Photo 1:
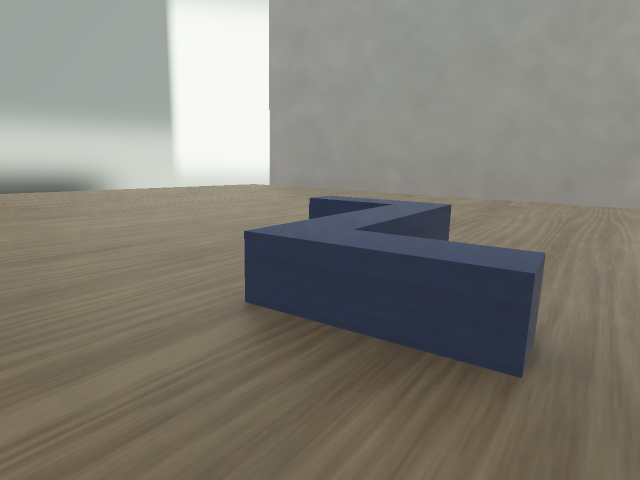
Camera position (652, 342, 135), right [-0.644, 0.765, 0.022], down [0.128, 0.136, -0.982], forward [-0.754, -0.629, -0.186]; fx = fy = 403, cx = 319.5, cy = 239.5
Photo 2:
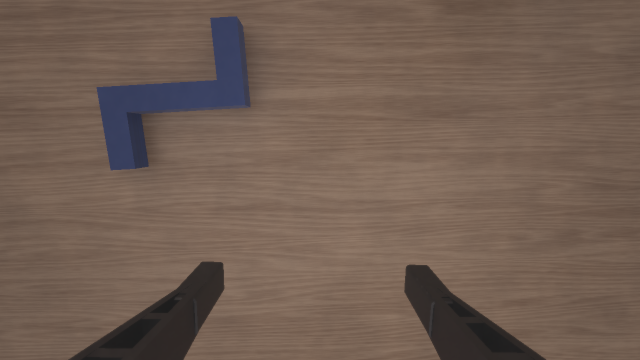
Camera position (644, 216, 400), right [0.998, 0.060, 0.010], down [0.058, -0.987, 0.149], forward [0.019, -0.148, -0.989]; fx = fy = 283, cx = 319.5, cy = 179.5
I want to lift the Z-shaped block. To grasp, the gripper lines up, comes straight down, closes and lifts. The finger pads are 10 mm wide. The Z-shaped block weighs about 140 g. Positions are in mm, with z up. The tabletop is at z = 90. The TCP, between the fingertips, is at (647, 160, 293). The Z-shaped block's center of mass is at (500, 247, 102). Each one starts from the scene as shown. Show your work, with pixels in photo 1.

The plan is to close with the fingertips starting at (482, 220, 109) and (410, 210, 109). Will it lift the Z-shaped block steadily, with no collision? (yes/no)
Open fingertips: (349, 213) and (401, 203)
Their height above the table: 19 mm
Way in: clear.
The fingers overlap it by 4 mm from their tips.
Width at the pads: 24 mm
Once gripped, the pads press on it head-on.
Weight: about 140 g
Center of mass: (376, 239), 64 mm horizontally from the middle of where it's gripped
The pads can hold that.
Answer: yes

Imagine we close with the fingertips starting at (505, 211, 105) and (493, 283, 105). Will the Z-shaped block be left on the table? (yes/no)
Open fingertips: (308, 223) and (461, 241)
Their height above the table: 15 mm
Way in: clear.
The fingers overlap it by 8 mm from their tips.
Width at the pads: 25 mm
Once gripped, the pads press on it head-on.
Weight: about 140 g
Center of mass: (376, 239), 1 mm horizontally from the middle of where it's gripped
The pads can hold that.
Answer: no

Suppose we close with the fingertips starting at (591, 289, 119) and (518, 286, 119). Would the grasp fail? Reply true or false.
Open fingertips: (316, 243) and (446, 213)
Their height above the table: 29 mm
Way in: clear.
Between the pads: nothing. They close 5 mm short of it.
Answer: true
